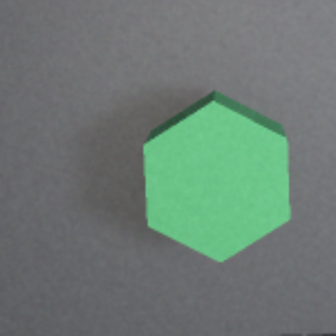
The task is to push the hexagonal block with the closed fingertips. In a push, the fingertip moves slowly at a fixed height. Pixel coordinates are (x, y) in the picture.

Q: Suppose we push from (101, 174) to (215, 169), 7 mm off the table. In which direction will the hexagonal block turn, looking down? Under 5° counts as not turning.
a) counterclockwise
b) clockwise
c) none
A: c
